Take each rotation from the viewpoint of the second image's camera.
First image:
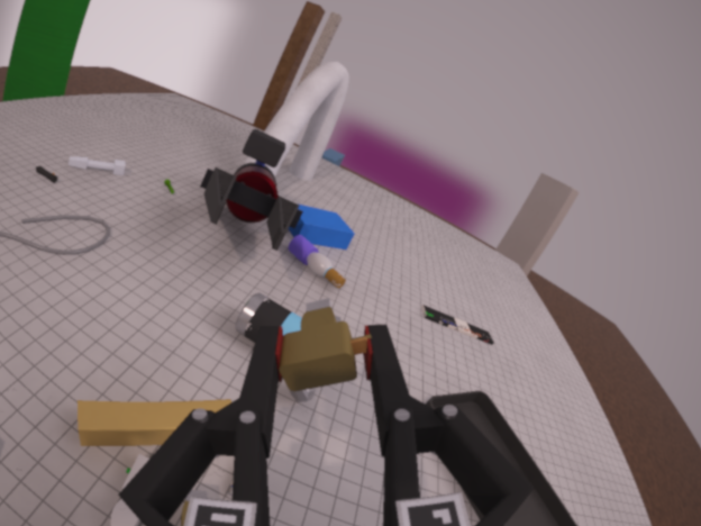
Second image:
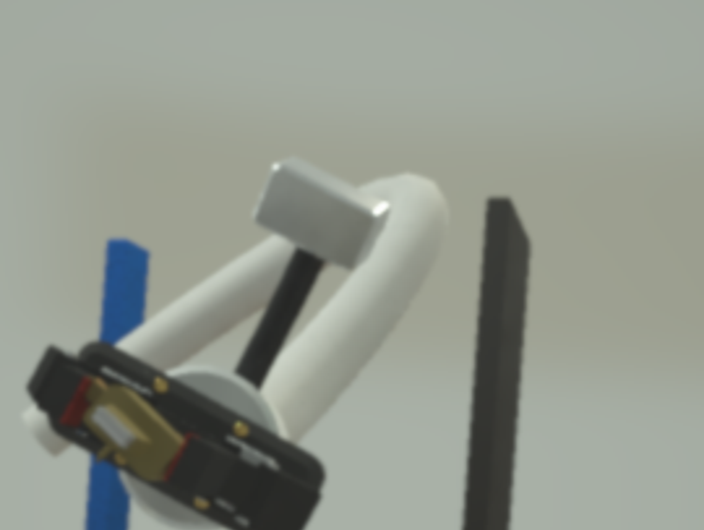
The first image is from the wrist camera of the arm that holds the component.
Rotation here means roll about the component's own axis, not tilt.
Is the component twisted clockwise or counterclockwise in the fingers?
Clockwise
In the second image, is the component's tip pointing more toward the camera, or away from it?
Toward
